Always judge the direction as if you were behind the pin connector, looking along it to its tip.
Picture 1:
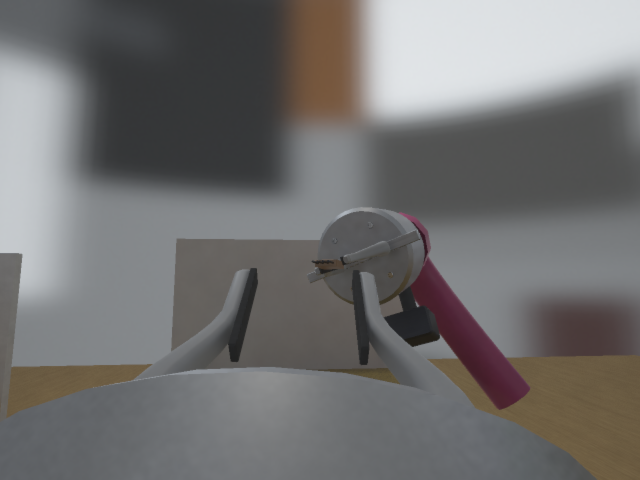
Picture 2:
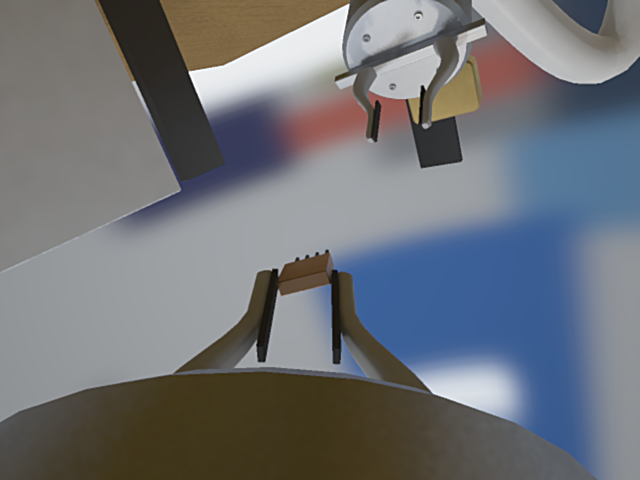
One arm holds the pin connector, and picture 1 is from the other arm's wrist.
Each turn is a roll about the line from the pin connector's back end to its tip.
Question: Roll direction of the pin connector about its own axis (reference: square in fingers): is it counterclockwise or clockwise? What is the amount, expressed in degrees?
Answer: Counterclockwise, 19°

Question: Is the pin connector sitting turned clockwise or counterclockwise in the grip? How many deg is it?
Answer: Counterclockwise, 19°
